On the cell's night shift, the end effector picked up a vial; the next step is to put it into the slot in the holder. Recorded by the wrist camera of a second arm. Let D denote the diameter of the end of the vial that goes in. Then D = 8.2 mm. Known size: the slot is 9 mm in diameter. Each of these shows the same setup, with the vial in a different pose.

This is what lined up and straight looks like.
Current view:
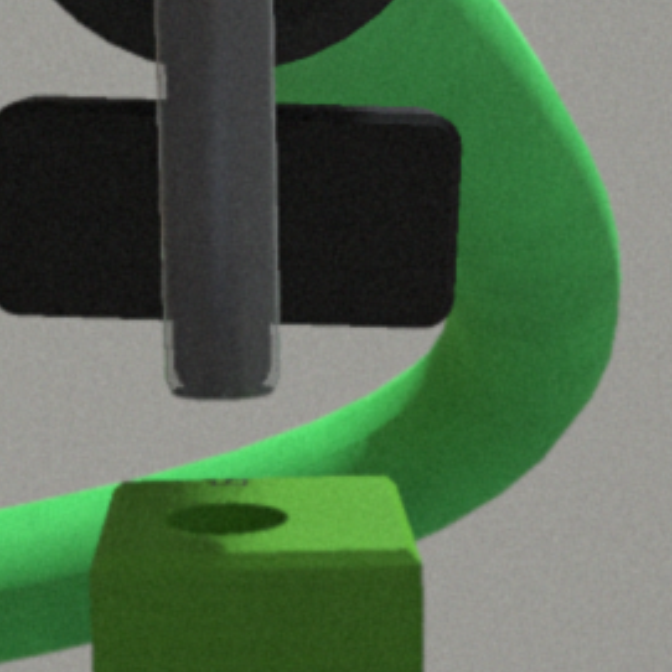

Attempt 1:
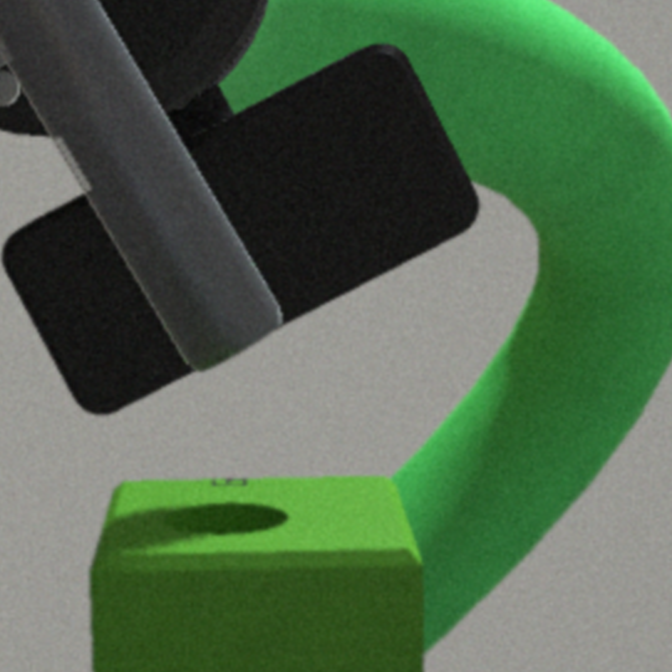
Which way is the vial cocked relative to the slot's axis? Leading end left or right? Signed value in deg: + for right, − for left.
29

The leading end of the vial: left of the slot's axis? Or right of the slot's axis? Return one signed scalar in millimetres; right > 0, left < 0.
1.3

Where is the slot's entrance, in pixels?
(226,518)

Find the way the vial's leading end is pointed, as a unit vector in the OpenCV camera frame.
[0.51, 0.86, 0.08]

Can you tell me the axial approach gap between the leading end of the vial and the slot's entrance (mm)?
11.1 mm

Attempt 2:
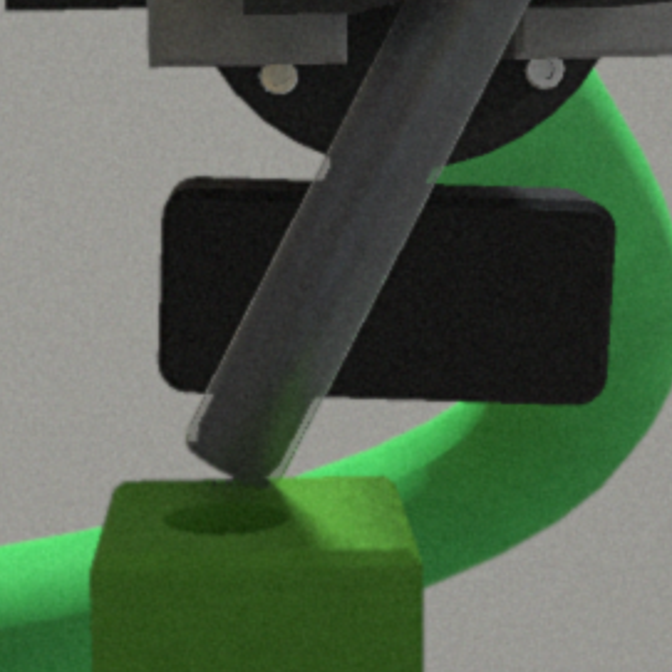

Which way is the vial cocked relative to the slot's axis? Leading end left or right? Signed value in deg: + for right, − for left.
-28

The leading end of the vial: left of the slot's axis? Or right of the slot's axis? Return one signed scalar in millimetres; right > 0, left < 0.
0.3

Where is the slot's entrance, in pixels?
(226,518)

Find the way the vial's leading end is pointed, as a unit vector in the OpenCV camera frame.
[-0.45, 0.89, 0.12]

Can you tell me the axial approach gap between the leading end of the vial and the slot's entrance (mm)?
1.9 mm

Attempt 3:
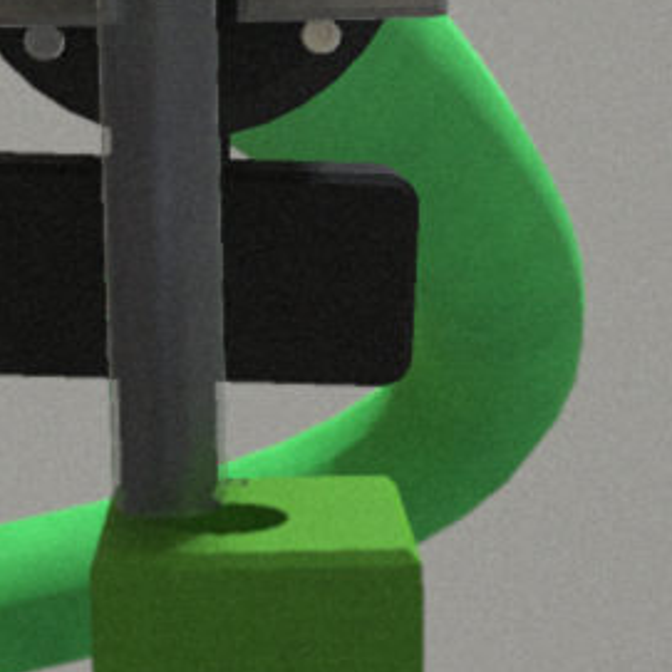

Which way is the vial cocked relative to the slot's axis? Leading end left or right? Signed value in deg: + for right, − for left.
0

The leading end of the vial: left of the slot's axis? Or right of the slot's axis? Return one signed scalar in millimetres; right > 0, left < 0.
-4.0

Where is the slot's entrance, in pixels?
(226,518)

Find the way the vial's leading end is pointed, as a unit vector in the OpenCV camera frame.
[0.02, 0.99, 0.13]

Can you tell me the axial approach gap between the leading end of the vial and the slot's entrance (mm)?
1.0 mm

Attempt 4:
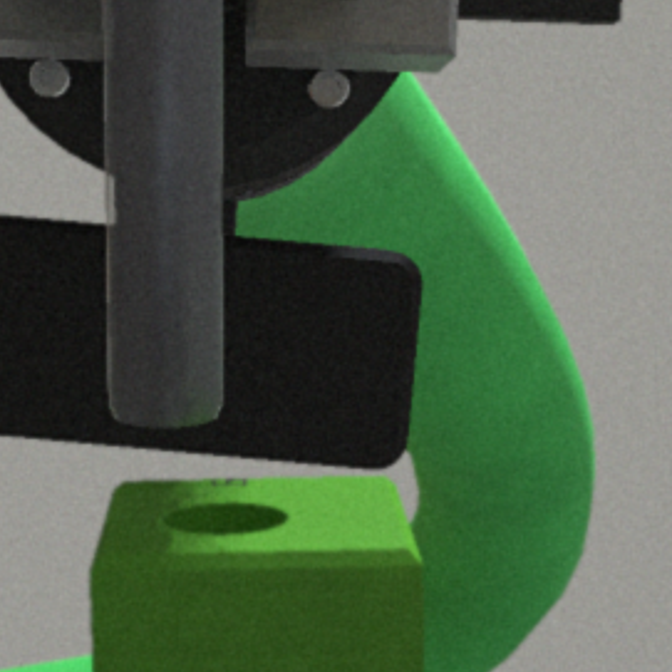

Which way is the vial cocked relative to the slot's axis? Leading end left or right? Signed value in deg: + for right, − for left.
-1

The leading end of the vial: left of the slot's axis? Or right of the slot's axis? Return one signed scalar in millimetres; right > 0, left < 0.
-4.1

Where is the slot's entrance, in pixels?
(226,518)

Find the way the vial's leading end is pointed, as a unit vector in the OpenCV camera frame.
[0.00, 0.99, 0.16]

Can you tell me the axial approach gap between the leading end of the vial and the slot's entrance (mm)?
7.5 mm

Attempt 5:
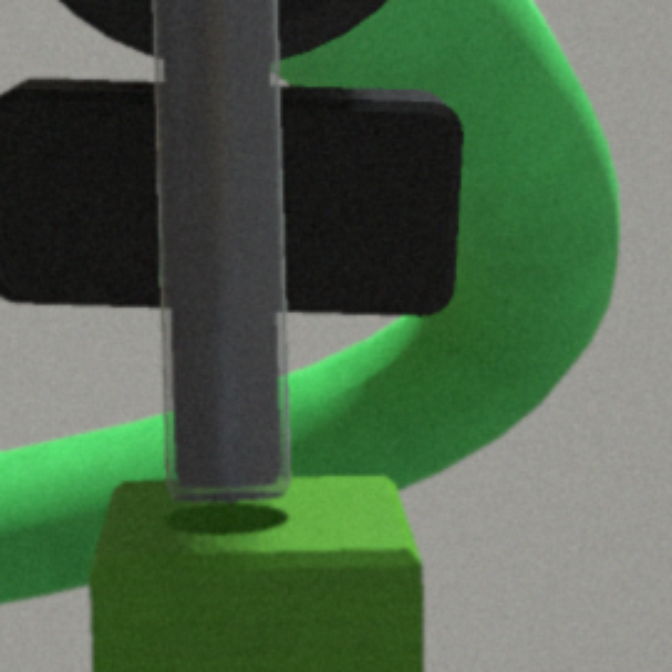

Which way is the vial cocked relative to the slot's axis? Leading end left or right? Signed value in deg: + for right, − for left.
0

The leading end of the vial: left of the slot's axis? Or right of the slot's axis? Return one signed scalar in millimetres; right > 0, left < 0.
0.2

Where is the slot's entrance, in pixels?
(226,518)

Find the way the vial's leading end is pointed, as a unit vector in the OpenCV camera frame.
[0.03, 1.00, -0.02]

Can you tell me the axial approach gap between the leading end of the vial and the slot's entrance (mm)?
4.4 mm

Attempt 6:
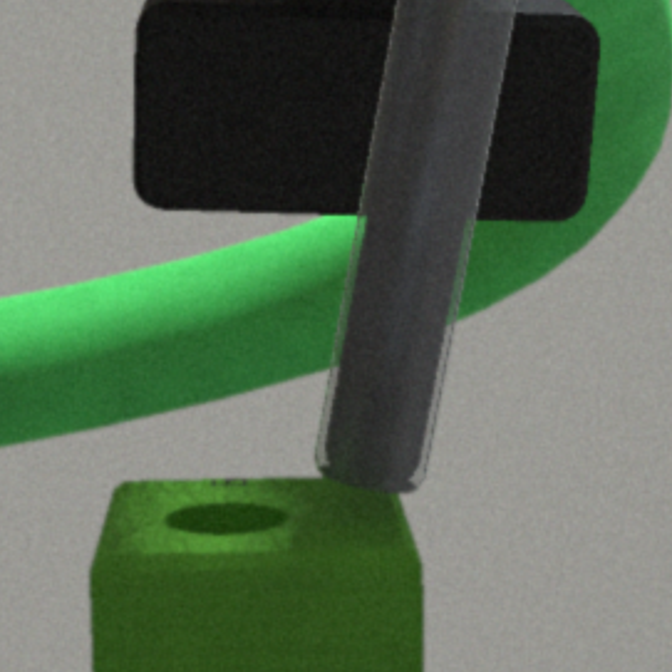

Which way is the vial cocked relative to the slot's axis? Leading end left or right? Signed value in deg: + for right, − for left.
-11

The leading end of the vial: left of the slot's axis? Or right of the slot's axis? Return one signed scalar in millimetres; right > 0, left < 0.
10.3

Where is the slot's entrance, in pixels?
(226,518)

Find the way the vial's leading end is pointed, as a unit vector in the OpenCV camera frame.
[-0.17, 0.98, 0.12]

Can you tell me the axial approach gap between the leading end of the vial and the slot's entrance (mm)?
2.4 mm

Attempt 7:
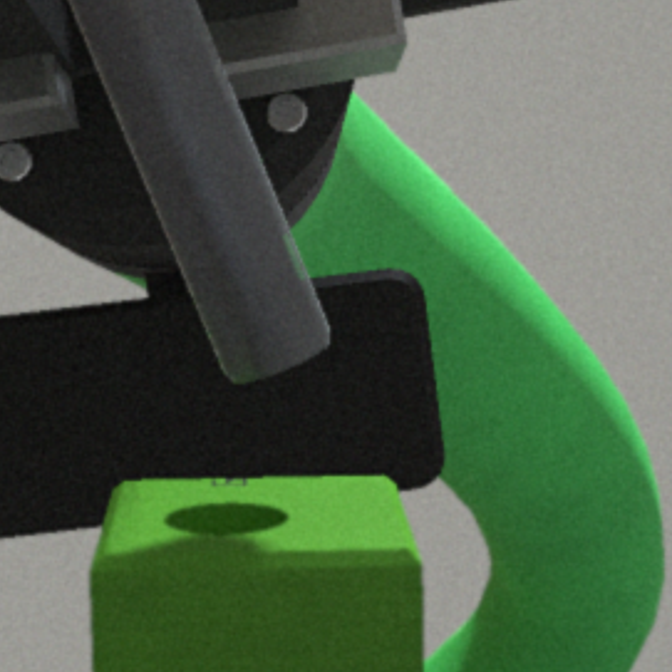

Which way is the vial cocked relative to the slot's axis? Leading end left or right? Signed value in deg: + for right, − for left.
21

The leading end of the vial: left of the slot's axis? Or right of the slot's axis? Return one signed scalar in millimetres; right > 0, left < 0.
4.2

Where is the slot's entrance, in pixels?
(226,518)

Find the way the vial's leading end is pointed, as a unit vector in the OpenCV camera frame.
[0.38, 0.92, 0.12]

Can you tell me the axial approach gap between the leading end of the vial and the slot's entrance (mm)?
11.2 mm
